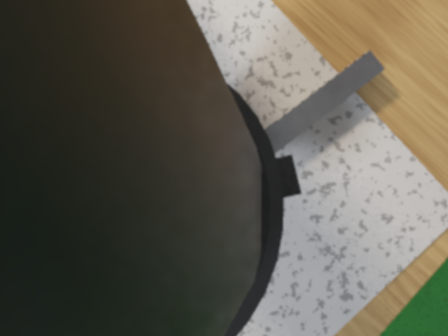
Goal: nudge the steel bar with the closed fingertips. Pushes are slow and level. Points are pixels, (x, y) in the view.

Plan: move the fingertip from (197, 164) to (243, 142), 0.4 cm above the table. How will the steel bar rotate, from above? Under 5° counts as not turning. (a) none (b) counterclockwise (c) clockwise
a
